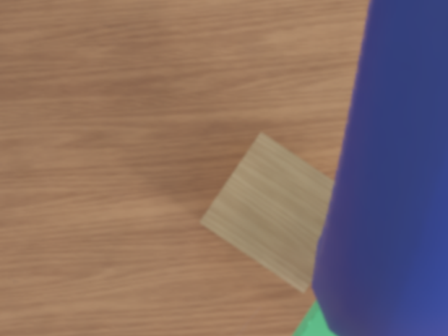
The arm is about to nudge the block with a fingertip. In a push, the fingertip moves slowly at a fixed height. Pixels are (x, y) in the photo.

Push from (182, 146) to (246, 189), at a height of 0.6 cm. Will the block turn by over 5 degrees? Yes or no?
No
